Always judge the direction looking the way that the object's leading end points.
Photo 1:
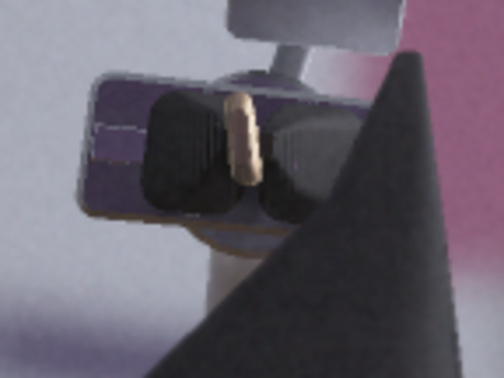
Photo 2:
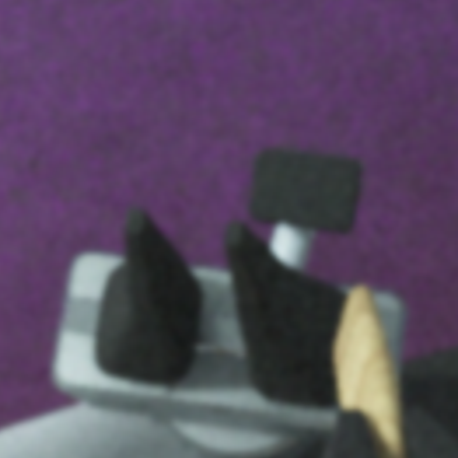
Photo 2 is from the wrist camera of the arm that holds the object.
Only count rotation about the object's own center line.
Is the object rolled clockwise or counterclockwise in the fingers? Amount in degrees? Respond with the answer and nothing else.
13 degrees clockwise
